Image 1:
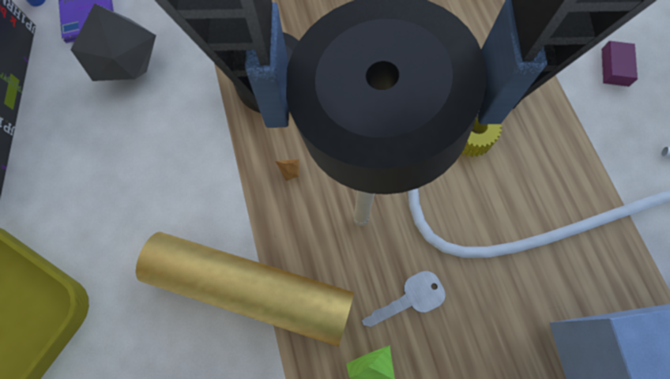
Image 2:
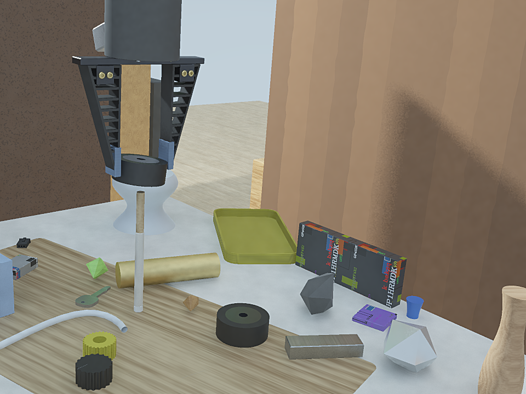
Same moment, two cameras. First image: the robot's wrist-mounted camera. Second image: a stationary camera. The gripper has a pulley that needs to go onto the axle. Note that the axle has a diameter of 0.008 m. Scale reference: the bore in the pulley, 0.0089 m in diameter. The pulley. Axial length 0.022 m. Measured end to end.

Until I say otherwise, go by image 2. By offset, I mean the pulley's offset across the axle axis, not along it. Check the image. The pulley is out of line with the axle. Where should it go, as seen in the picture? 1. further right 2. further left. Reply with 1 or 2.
1
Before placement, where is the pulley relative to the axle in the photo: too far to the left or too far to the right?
It's too far to the left.
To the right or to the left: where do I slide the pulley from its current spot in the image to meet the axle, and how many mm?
To the right, 2.4 mm
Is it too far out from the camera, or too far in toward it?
Too far out from the camera, 3.7 mm.
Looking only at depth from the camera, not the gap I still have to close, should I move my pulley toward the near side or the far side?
Toward the near side.
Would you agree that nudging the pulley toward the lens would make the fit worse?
No
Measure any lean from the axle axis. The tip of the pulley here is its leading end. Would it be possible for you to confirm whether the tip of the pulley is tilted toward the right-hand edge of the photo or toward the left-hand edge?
It is tilted toward the left-hand edge.
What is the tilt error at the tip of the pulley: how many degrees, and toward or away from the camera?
4° toward the camera
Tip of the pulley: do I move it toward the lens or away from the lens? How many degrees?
Away from the lens, 4°
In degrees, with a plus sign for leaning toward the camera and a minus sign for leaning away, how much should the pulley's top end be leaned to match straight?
+4°
